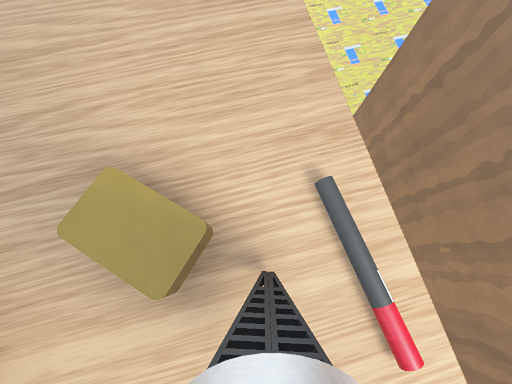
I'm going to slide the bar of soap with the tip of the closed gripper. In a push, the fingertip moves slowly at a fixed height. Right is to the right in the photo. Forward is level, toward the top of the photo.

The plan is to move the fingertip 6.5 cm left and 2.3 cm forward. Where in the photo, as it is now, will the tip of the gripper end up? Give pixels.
[182, 244]

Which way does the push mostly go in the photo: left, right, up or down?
left

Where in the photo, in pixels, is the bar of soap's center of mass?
[140, 230]

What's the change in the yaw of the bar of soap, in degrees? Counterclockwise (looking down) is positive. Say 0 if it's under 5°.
0

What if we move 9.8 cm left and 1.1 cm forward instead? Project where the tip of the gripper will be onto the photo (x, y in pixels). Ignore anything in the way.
[137, 260]

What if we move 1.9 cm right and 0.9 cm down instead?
[291, 275]

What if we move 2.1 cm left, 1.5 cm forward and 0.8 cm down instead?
[239, 254]

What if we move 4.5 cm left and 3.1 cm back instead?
[204, 323]

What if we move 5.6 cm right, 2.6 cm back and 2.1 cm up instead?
[360, 322]

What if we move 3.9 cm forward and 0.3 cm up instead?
[267, 222]
